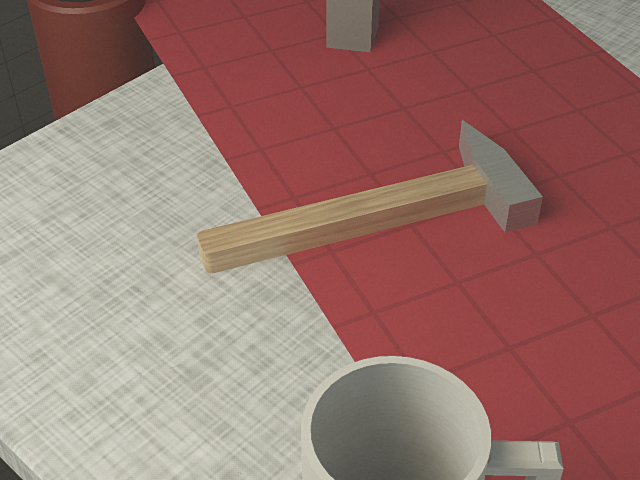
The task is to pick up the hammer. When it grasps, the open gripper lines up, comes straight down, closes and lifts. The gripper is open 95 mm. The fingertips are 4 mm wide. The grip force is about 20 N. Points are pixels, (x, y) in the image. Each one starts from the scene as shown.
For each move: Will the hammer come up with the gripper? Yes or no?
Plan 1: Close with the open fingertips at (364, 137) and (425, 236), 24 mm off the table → No
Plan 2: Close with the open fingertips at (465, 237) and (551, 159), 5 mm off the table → Yes
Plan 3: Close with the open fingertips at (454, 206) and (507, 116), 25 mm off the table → No
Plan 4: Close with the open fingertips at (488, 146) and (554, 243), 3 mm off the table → No
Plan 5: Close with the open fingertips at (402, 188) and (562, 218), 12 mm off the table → No
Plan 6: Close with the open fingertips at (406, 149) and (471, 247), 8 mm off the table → Yes
